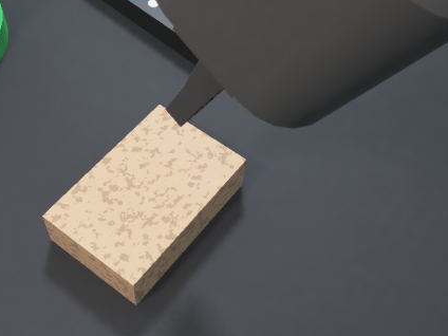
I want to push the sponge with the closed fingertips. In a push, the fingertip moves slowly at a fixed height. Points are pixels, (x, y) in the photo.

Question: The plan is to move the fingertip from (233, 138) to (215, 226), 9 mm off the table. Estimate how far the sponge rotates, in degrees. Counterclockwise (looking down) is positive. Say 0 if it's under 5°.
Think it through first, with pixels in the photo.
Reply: In the photo, it goes mostly down.
The center of mass is at (148, 199).
The push's line passes right of the center of mass.
Pushing down, right of the center of mass, turns it clockwise.
Answer: -39
